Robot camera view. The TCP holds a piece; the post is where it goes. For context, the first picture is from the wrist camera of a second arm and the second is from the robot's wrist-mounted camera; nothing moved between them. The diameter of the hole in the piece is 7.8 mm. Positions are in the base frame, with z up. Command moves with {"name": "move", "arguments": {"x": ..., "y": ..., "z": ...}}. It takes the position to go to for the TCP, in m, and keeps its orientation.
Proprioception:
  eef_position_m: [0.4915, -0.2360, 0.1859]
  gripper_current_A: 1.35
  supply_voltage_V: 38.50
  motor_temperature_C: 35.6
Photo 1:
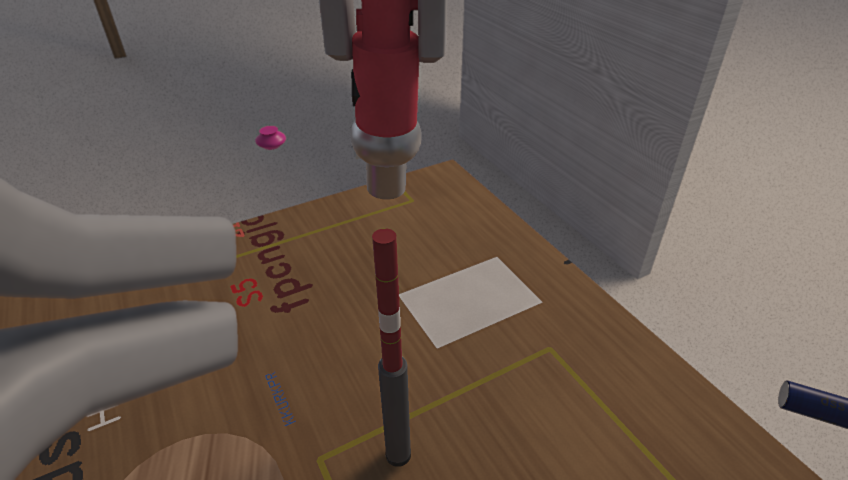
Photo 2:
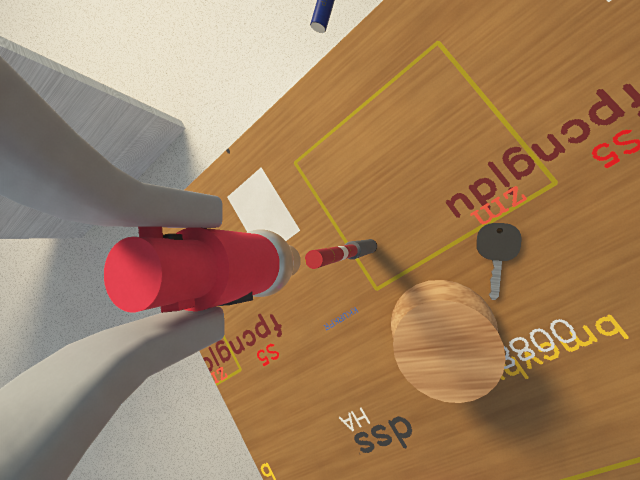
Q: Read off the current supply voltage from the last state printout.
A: 38.50 V

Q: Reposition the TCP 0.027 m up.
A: {"name": "move", "arguments": {"x": 0.4915, "y": -0.2360, "z": 0.2129}}
